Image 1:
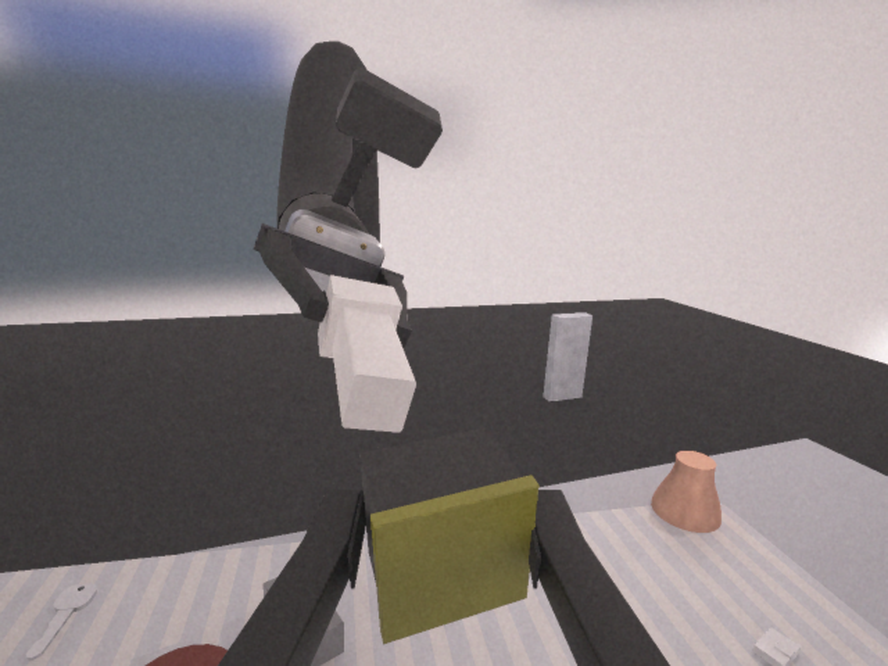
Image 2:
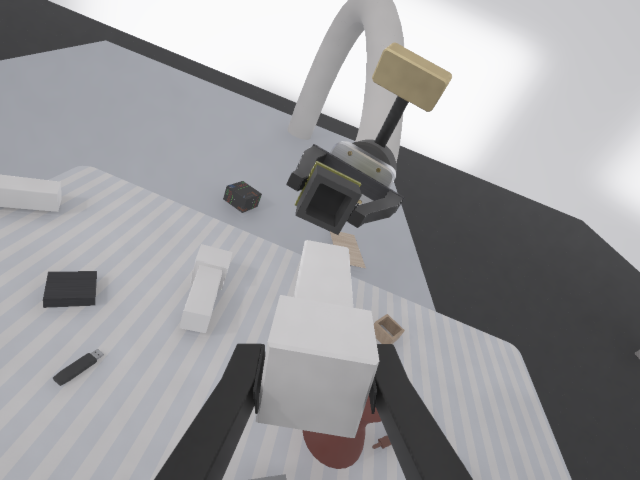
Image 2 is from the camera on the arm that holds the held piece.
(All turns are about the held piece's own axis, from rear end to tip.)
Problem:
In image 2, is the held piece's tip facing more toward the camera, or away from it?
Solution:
Away
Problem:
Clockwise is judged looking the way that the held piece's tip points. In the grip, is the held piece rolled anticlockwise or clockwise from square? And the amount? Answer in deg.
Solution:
Clockwise, 10°
